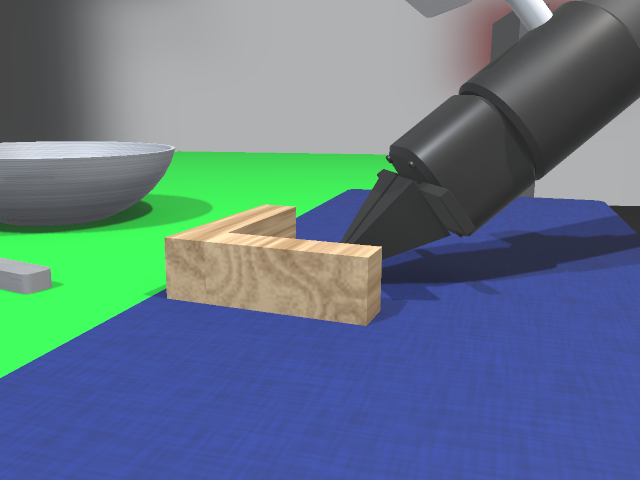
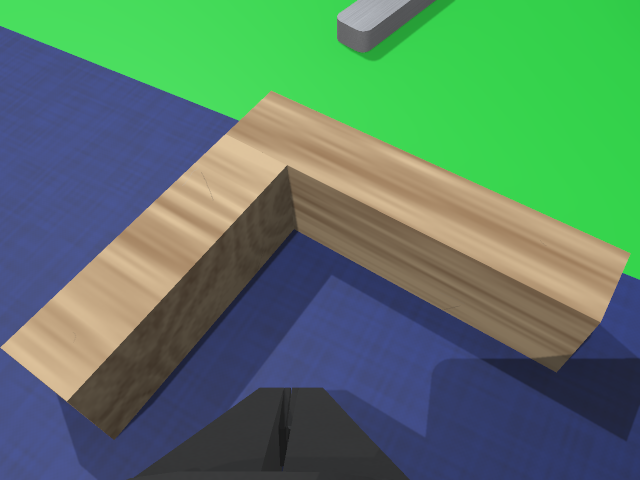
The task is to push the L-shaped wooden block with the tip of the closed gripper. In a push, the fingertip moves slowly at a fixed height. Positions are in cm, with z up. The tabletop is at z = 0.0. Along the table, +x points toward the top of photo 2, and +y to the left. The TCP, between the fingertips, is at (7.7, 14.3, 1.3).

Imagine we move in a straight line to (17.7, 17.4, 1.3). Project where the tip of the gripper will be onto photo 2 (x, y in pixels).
(209, 113)

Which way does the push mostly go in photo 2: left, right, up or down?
up

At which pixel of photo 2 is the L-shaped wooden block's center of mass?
(310, 244)

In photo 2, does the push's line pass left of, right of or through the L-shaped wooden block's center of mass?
Left of it

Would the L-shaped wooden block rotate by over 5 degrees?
Yes.
